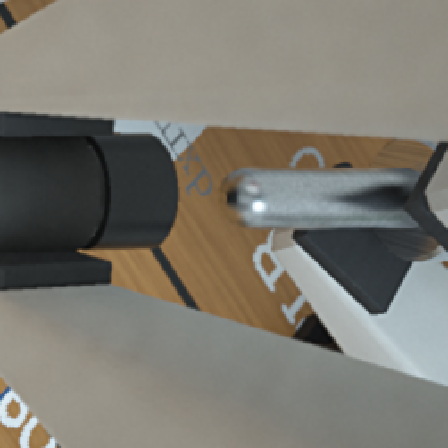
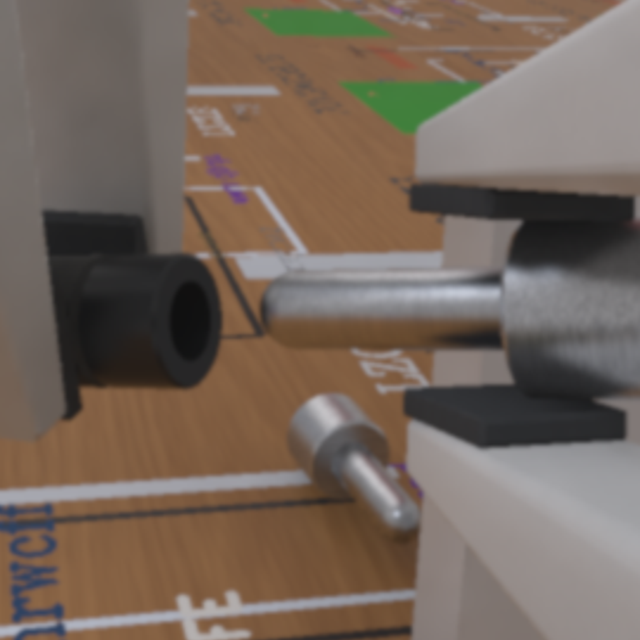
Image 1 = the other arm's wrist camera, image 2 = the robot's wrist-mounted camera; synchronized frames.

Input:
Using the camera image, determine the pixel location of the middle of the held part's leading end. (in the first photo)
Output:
x=223, y=198
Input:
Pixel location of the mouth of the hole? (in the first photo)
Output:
x=148, y=190
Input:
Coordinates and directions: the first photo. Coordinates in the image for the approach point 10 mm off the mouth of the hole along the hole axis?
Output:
x=225, y=190
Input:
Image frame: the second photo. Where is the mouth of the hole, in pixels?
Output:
x=190, y=320
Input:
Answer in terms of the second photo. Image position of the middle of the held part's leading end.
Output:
x=264, y=310
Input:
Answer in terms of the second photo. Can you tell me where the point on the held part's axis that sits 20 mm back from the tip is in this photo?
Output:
x=467, y=308
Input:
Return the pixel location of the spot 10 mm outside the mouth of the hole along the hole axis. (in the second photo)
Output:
x=283, y=320
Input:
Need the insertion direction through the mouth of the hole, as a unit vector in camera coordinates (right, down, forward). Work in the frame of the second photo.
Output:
[-0.91, 0.03, 0.42]
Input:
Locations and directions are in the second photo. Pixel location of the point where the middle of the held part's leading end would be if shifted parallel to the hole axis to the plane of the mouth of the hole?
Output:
x=183, y=310
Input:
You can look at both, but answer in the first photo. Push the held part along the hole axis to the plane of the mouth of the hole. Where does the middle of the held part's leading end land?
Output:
x=155, y=199
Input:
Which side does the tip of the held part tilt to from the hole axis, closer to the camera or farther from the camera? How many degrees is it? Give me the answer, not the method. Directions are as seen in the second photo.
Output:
0.4° farther
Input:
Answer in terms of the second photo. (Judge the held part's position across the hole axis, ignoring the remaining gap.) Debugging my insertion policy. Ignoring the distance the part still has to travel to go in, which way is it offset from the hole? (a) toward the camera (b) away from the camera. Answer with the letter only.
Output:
a
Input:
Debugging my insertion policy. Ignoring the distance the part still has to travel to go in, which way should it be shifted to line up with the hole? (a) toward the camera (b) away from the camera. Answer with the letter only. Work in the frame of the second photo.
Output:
b
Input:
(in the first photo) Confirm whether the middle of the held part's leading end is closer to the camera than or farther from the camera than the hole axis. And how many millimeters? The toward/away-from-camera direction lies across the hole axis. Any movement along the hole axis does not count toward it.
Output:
1 mm closer
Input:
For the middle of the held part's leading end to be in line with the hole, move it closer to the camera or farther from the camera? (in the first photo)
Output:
farther
